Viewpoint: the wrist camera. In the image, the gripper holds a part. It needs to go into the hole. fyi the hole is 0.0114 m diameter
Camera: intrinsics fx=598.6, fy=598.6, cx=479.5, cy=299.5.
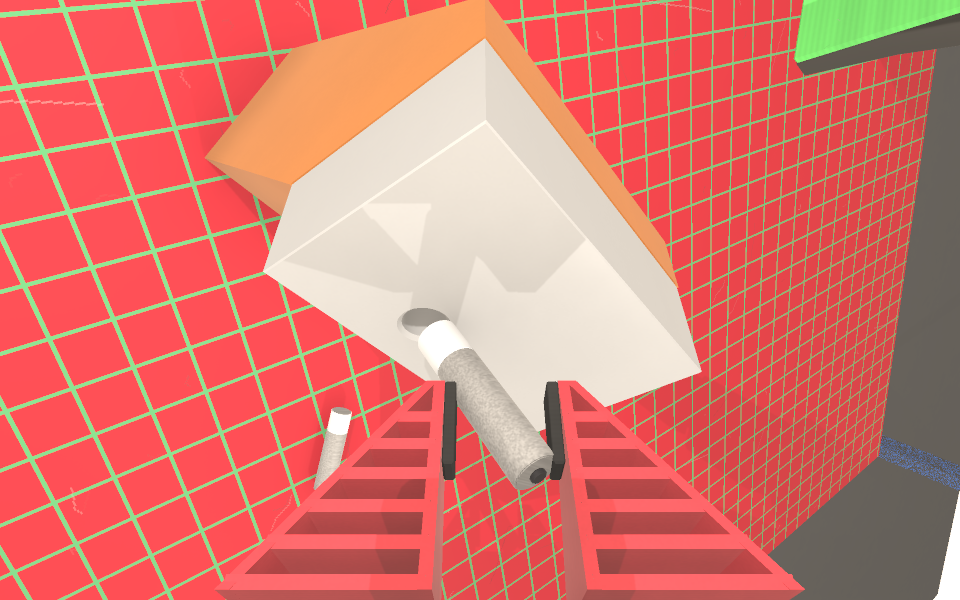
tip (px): (436, 335)
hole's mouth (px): (424, 325)
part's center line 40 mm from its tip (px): (525, 458)
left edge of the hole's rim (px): (401, 324)
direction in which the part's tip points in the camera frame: [-0.50, -0.59, 0.64]
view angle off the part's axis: 51°
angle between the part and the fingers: 31°
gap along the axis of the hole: 2.6 mm
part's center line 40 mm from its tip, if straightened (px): (426, 491)
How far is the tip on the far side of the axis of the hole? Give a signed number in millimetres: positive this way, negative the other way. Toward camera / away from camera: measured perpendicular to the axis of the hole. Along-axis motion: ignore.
0.5
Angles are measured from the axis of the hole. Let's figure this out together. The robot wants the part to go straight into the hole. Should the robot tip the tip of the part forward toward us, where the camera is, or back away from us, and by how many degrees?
Forward toward us, 9 degrees.
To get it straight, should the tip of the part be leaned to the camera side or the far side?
Lean it 9° to the camera side.
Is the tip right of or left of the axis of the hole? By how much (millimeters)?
right, 3.2 mm
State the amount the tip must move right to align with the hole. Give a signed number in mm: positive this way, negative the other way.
-3.2
